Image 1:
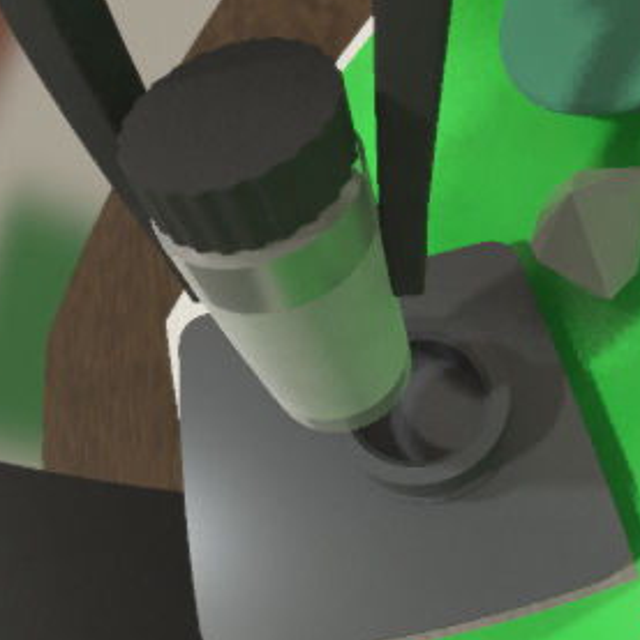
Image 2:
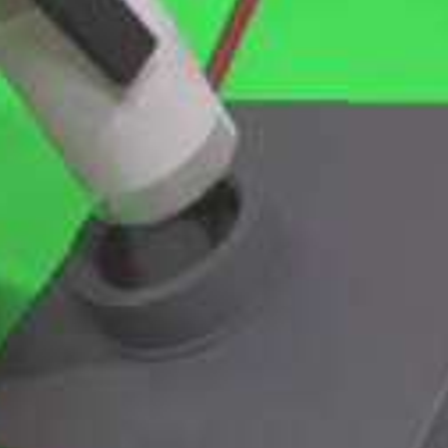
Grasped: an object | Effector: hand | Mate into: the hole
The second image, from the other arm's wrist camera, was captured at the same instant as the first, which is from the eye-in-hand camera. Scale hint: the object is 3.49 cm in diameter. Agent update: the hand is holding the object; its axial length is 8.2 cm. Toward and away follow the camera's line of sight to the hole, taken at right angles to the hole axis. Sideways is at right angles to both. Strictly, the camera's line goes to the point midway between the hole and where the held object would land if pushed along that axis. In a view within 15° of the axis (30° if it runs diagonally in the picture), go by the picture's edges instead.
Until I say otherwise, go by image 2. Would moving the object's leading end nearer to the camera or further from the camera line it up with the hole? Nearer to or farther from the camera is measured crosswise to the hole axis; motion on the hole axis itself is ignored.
further
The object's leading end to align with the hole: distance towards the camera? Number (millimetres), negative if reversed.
-14.3
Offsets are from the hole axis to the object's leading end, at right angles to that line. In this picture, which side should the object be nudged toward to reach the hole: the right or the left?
It should be nudged toward the left.
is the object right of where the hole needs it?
yes
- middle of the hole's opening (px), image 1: [416, 395]
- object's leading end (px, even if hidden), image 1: [341, 368]
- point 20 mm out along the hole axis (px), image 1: [405, 364]
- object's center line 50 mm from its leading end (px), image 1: [284, 246]
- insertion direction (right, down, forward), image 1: [0.09, 0.58, 0.81]
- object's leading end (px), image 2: [167, 174]
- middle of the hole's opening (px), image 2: [162, 225]
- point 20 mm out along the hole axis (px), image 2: [123, 162]
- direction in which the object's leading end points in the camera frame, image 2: [0.53, 0.71, 0.46]
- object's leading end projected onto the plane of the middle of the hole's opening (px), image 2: [207, 239]
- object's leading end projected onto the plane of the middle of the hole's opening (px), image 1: [359, 398]
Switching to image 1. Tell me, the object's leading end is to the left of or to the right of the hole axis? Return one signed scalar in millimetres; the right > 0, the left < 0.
-14.6
